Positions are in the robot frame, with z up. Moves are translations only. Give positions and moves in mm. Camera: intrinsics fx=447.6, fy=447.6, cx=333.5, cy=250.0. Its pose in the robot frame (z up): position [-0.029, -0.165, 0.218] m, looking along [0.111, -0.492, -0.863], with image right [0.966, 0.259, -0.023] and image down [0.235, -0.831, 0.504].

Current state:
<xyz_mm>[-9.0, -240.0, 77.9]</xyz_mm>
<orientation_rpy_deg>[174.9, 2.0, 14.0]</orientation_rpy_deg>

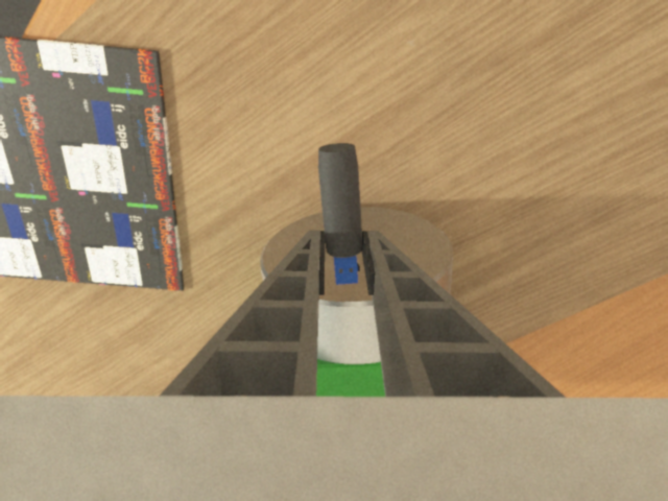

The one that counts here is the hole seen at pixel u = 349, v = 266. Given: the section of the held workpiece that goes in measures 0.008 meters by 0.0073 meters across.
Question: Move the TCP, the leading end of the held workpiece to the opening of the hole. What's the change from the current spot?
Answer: [2.9, -6.3, -19.2]

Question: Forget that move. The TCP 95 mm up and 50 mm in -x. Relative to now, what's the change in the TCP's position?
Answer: [-50.0, 0.0, 95.0]
